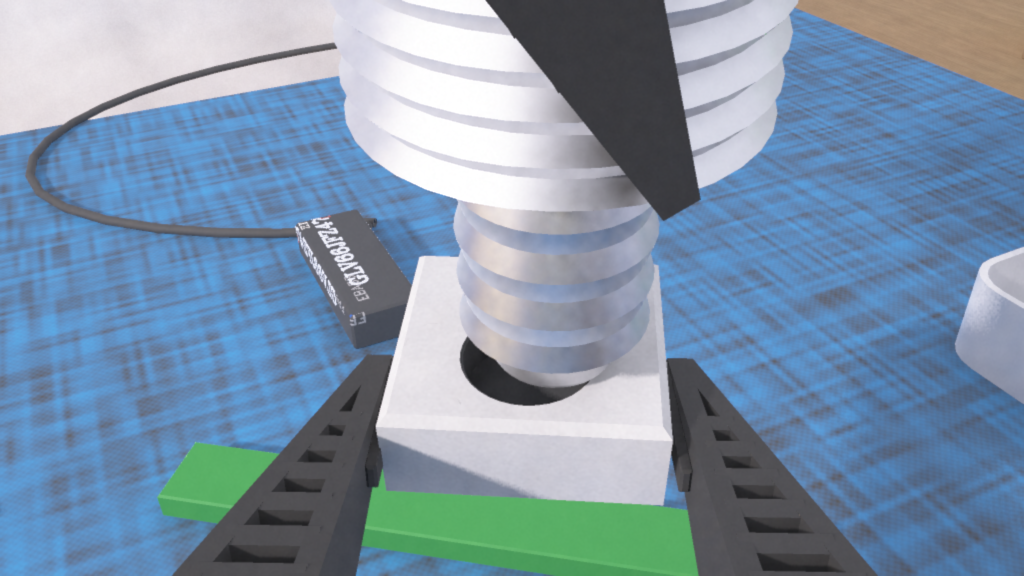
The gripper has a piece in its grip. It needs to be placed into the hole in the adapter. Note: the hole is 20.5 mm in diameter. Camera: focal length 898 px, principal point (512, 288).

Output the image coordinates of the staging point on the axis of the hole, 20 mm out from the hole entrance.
(528, 251)
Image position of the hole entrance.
(528, 355)
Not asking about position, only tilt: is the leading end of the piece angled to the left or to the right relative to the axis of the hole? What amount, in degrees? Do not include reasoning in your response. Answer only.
0.0°
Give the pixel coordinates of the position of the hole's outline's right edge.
(595, 355)
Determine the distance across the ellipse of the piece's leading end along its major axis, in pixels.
120
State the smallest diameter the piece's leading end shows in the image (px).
82
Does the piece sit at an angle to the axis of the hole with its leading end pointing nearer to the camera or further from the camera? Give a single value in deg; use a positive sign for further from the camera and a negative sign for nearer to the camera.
0.0
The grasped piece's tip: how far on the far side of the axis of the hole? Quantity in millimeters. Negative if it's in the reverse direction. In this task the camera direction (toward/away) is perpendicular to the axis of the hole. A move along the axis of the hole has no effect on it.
1
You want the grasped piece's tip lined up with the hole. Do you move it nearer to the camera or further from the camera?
Nearer
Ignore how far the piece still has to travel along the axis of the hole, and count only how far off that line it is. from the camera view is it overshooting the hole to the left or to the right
to the right
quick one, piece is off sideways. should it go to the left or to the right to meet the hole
to the left
